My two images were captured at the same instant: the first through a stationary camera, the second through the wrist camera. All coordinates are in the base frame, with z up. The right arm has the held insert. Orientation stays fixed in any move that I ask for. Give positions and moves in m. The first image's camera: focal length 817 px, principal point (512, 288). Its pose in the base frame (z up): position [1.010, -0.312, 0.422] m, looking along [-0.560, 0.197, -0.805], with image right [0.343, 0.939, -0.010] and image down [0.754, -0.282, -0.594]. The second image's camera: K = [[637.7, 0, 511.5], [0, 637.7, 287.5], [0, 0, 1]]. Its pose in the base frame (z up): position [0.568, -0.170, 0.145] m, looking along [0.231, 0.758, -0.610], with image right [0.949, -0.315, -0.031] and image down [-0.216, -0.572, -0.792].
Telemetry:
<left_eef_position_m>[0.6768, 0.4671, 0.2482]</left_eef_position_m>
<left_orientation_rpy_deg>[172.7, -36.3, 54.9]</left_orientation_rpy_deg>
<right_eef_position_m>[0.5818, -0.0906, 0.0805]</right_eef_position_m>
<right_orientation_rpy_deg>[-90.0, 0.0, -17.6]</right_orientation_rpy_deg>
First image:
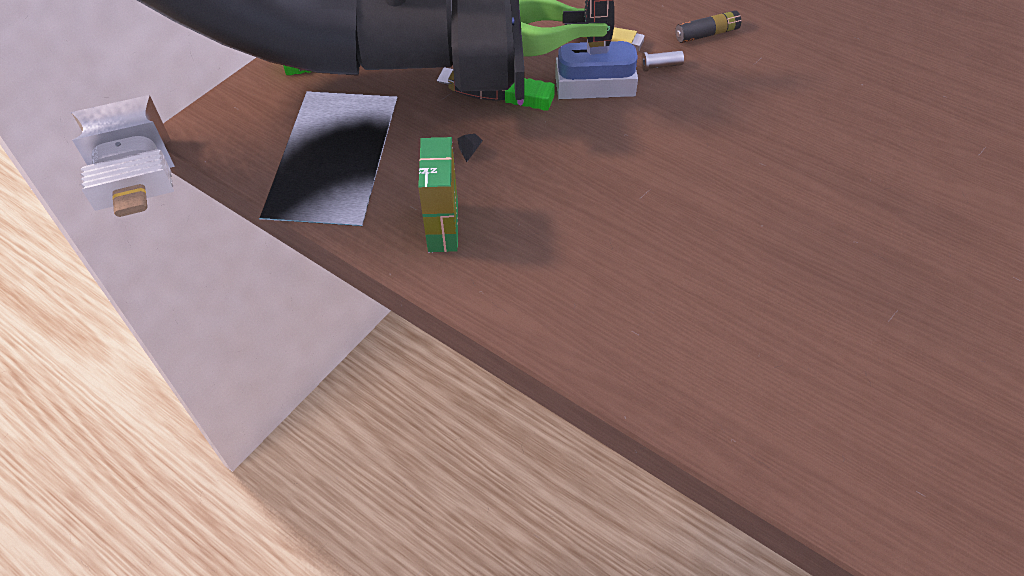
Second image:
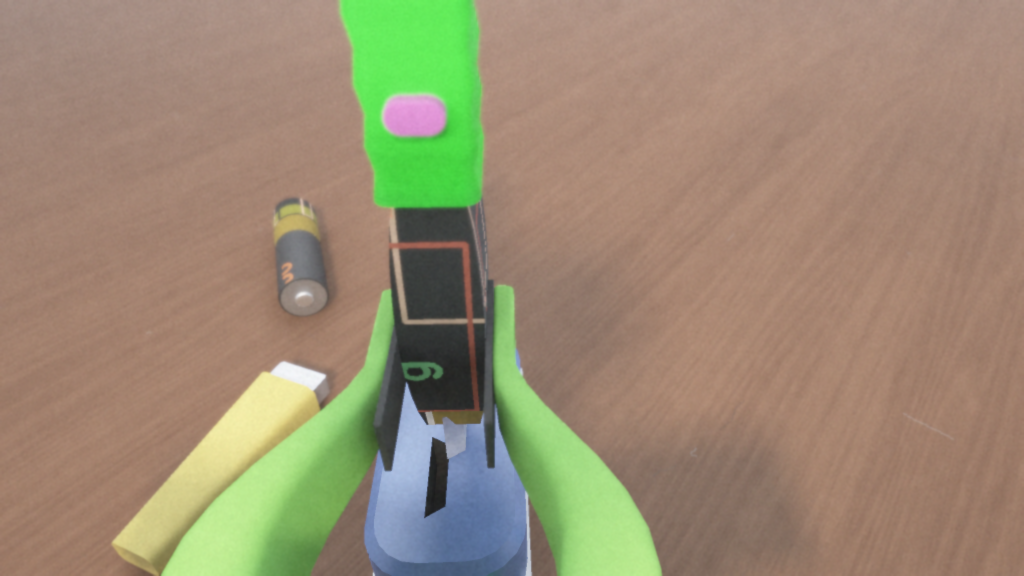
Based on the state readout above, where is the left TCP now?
[0.6768, 0.4671, 0.2482]

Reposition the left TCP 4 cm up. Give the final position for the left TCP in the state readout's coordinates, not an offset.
[0.6768, 0.4671, 0.2882]

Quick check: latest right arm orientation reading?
[-90.0, 0.0, -17.6]
